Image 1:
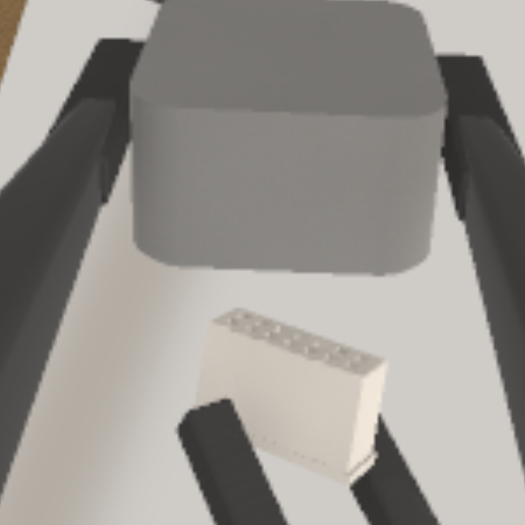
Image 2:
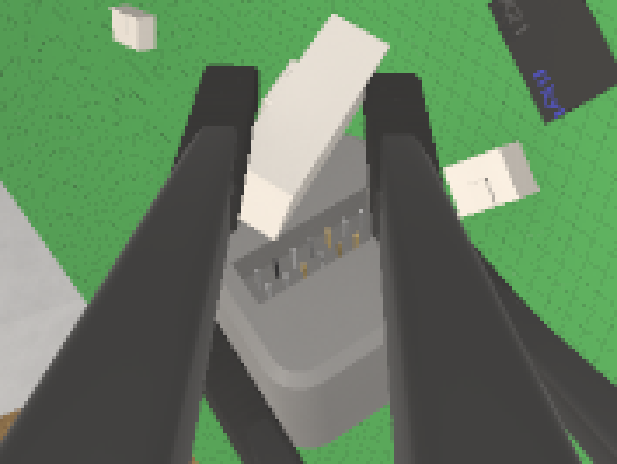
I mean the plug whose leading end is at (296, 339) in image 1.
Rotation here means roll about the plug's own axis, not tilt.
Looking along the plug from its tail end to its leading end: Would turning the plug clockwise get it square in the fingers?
no
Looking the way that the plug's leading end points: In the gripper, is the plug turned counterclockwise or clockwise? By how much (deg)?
27 degrees clockwise
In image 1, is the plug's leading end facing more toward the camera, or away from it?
toward
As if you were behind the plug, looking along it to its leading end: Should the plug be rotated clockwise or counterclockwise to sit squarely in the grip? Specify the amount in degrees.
27 degrees counterclockwise
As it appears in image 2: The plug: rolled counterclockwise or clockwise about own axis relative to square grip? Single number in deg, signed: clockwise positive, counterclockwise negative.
27
